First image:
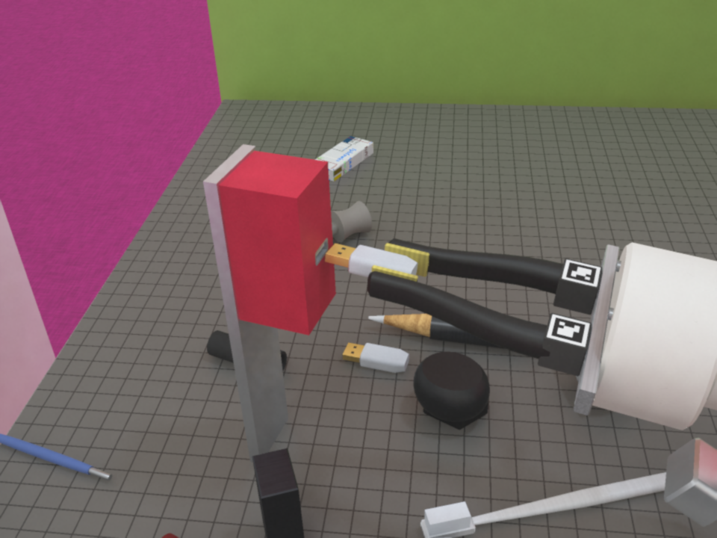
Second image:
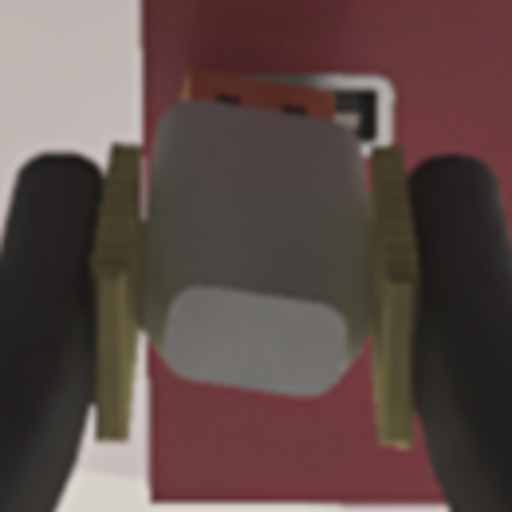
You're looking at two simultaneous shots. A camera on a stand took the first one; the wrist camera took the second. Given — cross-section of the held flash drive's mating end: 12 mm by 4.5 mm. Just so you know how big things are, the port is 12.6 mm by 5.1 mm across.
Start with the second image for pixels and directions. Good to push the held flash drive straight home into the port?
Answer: No. Swing the held flash drive's back end 4 degrees away from the camera, pivoting on its leading end. Turn it 9 degrees counterclockwise, as seen from its back end. Shift the held flash drive 3.7 mm right and 2.4 mm away from the camera. Then push it straight in.
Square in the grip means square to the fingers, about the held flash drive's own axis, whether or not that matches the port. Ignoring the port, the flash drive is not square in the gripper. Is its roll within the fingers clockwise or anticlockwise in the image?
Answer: Clockwise
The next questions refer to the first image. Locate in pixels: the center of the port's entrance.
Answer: (321, 251)
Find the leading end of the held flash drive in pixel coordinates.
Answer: (329, 252)
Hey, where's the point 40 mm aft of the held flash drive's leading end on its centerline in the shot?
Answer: (412, 272)
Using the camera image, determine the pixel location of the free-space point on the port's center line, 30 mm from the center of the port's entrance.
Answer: (383, 263)
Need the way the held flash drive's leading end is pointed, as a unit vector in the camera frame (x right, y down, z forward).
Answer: [-0.94, -0.24, 0.25]
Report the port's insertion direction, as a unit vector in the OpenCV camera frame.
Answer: [-0.94, -0.18, 0.30]
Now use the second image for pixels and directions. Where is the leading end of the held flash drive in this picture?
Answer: (256, 103)
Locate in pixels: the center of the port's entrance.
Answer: (301, 115)
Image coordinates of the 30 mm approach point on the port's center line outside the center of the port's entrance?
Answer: (309, 307)
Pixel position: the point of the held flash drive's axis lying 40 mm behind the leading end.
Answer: (254, 337)
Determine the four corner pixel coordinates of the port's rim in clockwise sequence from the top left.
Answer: (225, 87), (378, 88), (376, 143), (225, 142)
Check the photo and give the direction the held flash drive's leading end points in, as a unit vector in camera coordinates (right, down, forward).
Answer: [0.03, -0.41, 0.91]
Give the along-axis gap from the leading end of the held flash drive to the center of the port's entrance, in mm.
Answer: 2.4 mm
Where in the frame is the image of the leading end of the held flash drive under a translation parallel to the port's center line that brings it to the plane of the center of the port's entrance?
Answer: (256, 90)
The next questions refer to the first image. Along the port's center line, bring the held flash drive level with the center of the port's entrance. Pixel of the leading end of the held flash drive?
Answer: (325, 251)
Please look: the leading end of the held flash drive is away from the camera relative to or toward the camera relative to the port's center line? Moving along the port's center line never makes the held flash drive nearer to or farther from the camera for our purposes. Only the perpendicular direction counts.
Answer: away
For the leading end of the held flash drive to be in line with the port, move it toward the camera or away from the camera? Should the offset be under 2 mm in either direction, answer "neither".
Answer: toward
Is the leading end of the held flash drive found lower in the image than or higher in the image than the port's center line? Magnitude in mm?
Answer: higher, 0.4 mm
